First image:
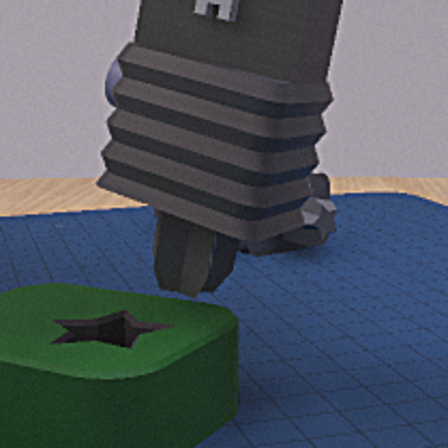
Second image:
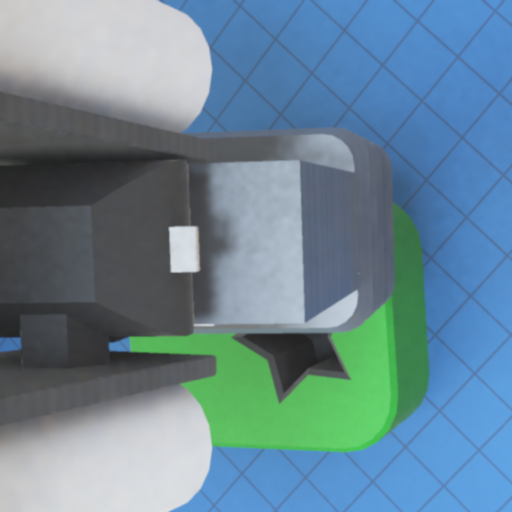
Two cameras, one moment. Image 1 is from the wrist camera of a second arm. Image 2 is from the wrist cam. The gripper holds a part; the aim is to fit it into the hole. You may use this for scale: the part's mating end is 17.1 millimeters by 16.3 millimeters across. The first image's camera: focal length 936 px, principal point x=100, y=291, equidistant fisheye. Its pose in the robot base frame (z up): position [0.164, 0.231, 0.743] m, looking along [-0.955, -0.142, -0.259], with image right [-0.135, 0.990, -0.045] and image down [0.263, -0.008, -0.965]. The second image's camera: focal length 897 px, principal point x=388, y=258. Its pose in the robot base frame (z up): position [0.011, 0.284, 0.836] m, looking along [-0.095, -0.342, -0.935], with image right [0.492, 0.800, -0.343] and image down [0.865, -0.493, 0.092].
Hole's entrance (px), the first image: x=107, y=328
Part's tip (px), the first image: x=183, y=287
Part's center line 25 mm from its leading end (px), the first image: x=208, y=167
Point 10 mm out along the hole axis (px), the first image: x=105, y=276
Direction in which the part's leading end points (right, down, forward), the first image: [-0.16, 0.92, 0.37]
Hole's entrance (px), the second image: x=294, y=337
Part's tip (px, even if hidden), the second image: x=300, y=225
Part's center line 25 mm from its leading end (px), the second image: x=263, y=229
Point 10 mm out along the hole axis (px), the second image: x=268, y=347
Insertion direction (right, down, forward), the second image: [0.34, -0.09, 0.93]
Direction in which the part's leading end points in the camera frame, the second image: [0.12, -0.06, 0.99]
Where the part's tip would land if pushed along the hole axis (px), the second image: x=308, y=223
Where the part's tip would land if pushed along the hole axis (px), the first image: x=184, y=304
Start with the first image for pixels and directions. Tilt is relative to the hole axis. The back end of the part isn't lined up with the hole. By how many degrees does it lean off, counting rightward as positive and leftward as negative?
+12°
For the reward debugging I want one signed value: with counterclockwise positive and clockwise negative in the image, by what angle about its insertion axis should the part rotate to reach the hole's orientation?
2°
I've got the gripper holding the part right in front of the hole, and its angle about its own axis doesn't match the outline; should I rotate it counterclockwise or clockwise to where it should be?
Rotate it 2° counterclockwise.
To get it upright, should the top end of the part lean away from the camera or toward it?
away
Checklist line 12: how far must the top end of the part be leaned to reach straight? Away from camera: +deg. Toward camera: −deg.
6°
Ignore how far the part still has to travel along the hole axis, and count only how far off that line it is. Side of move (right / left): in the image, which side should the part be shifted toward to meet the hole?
Left
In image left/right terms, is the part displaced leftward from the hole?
No
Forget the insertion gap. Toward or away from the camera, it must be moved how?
Toward the camera
